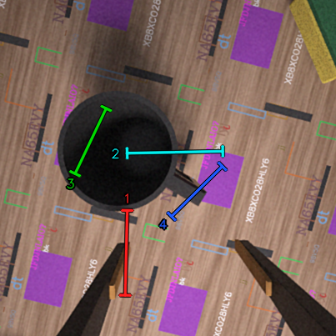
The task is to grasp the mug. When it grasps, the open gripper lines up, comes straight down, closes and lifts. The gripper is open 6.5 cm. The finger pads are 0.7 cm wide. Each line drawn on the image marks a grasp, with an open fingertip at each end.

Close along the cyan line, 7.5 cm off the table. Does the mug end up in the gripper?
Yes.
